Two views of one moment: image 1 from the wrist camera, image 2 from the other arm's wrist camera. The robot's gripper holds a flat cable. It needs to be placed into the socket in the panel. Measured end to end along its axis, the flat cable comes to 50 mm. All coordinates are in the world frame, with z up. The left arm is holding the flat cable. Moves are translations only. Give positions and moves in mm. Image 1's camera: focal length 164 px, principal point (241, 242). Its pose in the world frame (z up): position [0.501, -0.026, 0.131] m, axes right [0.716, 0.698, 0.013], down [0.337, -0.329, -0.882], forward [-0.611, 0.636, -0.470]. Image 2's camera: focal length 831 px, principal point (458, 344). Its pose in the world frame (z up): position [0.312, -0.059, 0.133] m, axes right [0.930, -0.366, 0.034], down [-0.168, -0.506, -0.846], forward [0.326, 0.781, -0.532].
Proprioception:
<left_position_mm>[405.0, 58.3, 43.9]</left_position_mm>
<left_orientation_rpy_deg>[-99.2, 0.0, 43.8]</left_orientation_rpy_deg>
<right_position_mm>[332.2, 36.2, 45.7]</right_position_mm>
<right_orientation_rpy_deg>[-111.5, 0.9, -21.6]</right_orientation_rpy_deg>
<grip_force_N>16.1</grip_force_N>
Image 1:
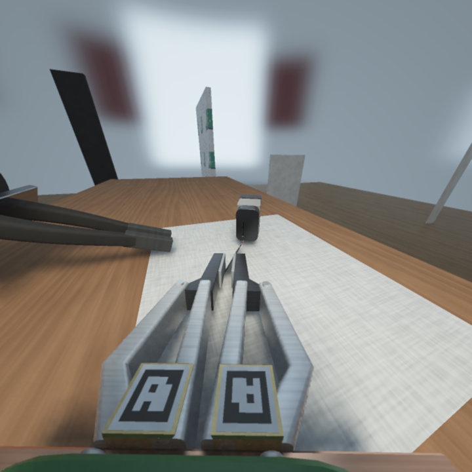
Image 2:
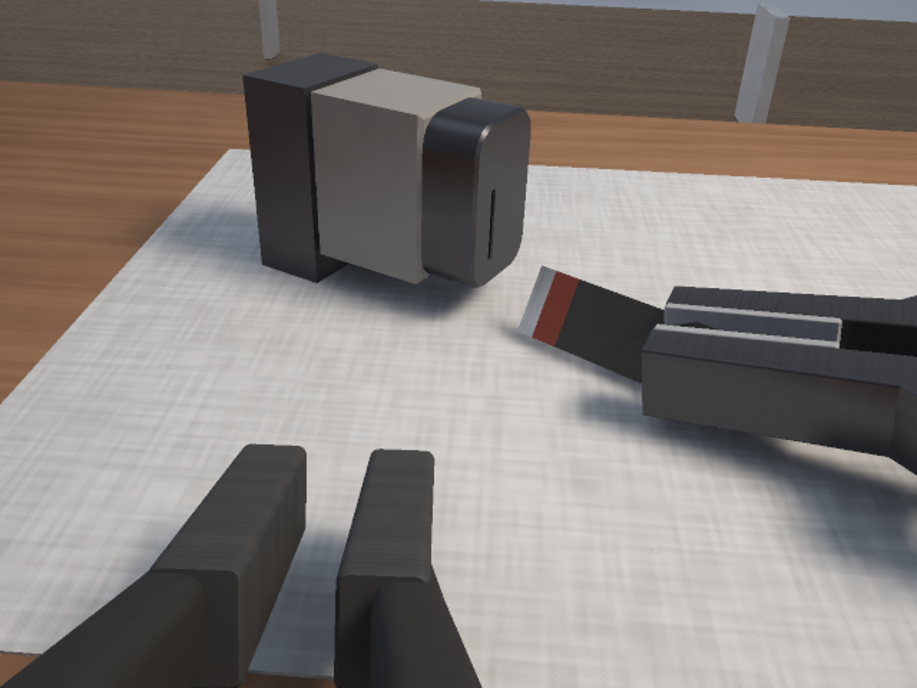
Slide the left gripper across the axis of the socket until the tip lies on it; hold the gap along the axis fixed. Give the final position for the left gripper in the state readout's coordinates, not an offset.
[406.2, 59.2, 58.4]
